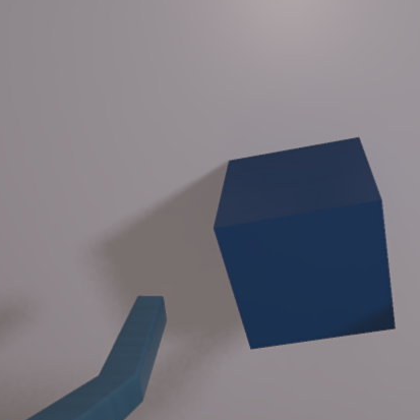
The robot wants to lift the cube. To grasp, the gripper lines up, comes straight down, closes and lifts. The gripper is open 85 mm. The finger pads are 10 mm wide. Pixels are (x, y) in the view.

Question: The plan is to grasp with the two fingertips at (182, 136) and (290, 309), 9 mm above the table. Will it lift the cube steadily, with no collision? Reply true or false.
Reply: false
